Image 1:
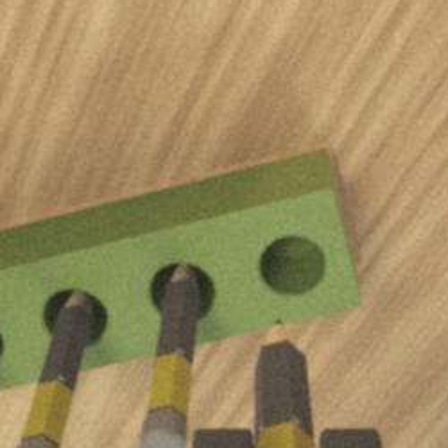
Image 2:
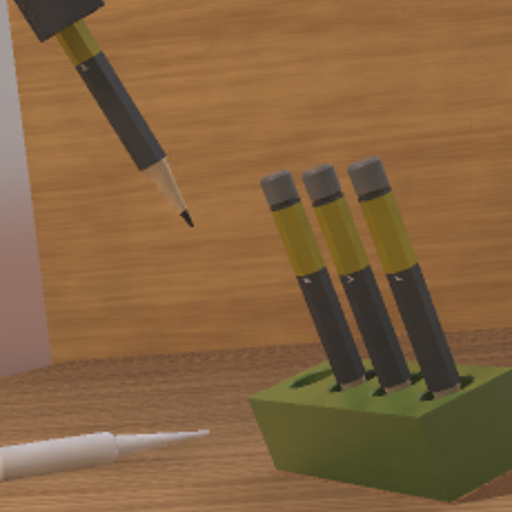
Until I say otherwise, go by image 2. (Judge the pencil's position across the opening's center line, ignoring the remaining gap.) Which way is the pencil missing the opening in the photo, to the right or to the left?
It's missing it to the left.
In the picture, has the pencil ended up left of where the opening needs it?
Yes
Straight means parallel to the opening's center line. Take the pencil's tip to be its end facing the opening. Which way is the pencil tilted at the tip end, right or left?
Right
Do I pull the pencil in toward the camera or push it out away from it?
Push it out away from the camera, 7.1 mm.
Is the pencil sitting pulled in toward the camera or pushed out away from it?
Pulled in toward the camera, 7.1 mm.
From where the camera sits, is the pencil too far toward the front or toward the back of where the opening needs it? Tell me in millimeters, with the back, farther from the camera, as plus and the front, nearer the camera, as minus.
-7.1 mm
